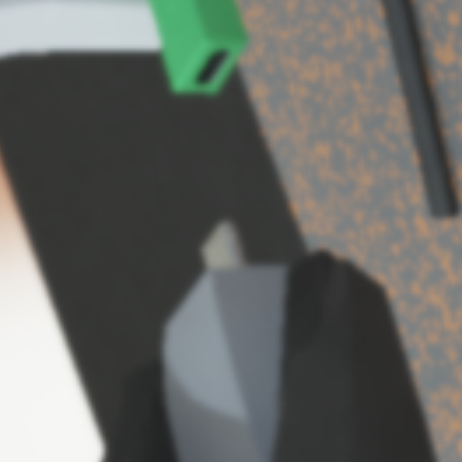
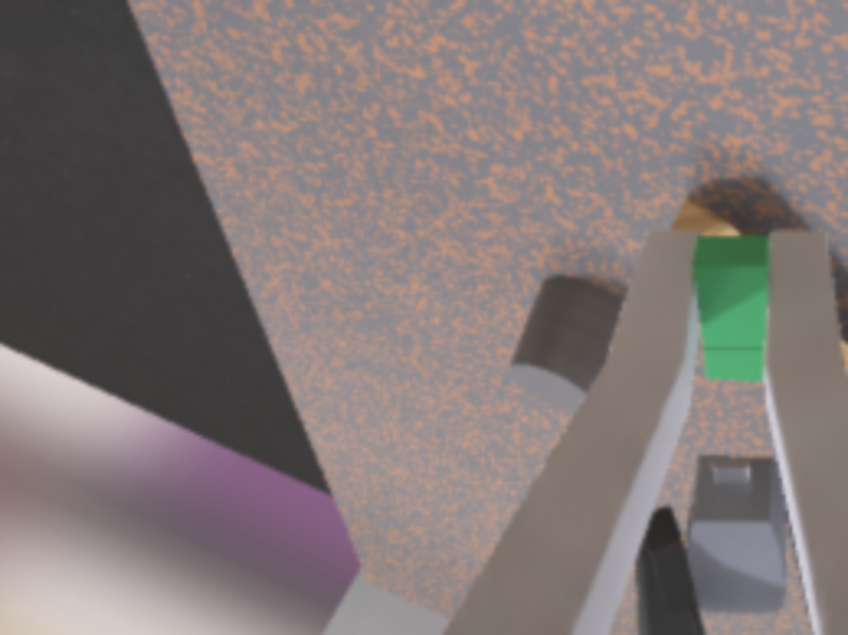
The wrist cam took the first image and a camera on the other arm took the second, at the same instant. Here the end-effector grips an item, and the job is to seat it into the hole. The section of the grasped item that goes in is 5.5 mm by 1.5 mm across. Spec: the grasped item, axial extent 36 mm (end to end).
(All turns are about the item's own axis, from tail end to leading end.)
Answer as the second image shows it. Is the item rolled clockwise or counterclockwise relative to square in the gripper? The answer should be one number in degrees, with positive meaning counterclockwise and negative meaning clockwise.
-23
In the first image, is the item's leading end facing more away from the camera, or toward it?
Away
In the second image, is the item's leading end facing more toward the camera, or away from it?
Toward
